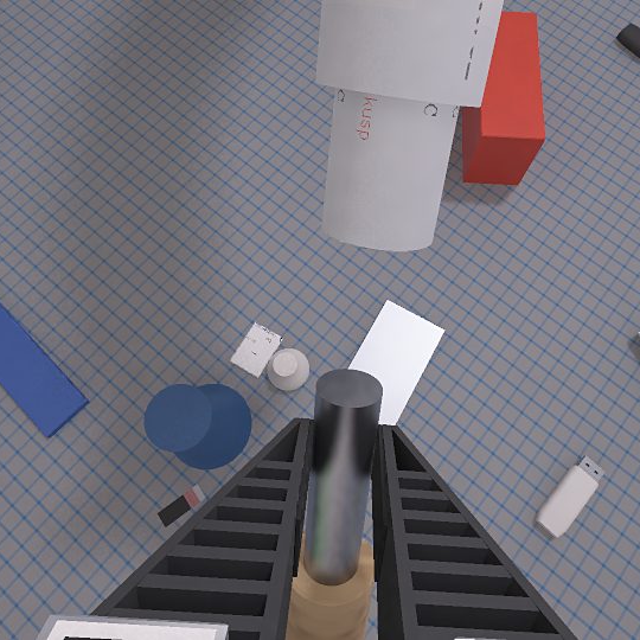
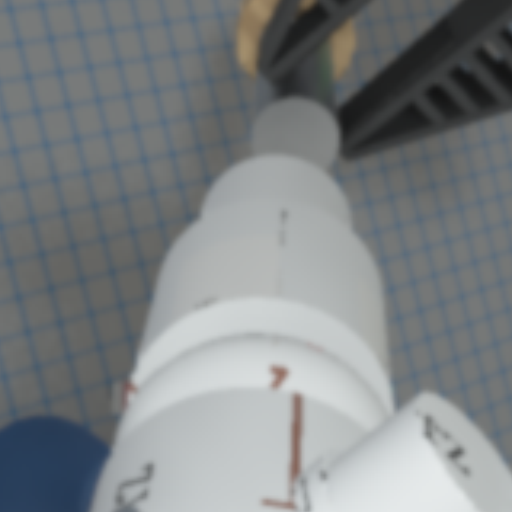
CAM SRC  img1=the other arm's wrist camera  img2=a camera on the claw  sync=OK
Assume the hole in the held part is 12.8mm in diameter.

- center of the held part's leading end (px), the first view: [376, 233]
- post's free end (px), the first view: [349, 387]
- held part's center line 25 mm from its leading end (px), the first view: [403, 58]
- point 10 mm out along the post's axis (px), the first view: [354, 338]
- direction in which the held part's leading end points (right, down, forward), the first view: [-0.13, 0.89, 0.43]
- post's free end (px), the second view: [295, 139]
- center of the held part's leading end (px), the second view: [276, 224]
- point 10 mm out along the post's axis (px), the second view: [295, 167]
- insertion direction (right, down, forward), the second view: [-0.03, -0.42, 0.91]
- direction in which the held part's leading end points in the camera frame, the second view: [-0.01, -0.39, 0.92]
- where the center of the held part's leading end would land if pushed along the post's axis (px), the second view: [279, 137]
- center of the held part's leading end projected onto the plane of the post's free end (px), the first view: [359, 383]
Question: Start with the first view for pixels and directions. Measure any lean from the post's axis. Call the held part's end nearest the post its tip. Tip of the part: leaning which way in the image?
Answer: Left
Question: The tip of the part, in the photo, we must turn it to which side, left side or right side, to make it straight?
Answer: right
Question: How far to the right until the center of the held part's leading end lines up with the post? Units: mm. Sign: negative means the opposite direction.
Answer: -2
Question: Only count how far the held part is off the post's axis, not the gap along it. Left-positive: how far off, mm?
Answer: -2 mm
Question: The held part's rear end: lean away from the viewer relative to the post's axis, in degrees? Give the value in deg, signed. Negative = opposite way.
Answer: 0
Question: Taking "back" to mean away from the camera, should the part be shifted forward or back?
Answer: forward
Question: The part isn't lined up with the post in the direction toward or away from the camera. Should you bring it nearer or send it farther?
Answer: Nearer
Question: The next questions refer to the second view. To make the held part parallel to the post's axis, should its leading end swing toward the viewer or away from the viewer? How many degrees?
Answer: toward, 2°
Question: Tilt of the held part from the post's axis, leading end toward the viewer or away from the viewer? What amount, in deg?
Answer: away, 2°
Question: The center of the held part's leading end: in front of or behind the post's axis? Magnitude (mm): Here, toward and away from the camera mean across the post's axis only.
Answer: 0 mm
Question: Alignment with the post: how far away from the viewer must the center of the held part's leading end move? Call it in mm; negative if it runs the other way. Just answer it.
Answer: 0
